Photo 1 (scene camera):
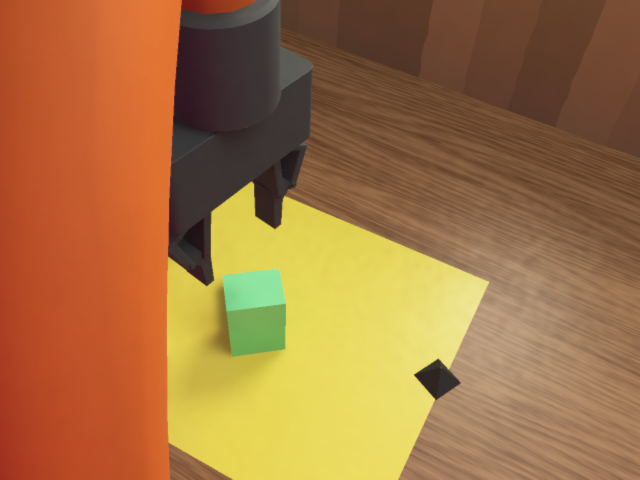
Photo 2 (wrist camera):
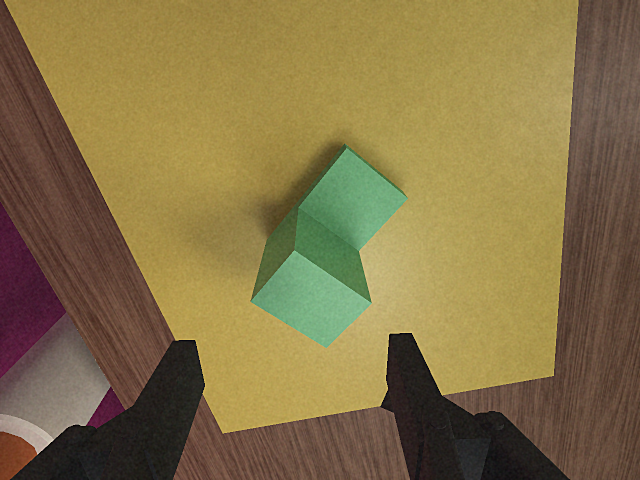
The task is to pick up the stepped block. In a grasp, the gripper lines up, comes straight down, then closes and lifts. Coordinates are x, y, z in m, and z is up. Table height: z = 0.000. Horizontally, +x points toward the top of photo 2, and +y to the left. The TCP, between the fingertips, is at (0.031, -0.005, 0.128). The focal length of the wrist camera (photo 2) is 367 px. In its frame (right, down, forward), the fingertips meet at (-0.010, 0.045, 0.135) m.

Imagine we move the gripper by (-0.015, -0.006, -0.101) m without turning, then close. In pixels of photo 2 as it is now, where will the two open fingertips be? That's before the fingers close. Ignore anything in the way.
(257, 264) and (365, 261)

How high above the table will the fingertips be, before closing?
0.027 m

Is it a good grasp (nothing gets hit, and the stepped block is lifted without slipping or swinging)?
Yes.

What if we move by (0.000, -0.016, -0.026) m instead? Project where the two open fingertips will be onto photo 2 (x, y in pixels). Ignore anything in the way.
(254, 319) and (412, 314)

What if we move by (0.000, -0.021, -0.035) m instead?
(267, 307) and (418, 302)

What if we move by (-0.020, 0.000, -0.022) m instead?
(220, 361) and (374, 356)

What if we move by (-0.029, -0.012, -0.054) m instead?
(258, 331) and (386, 326)

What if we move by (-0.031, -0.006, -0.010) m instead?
(231, 400) and (391, 395)

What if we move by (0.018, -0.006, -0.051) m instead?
(237, 255) and (383, 250)
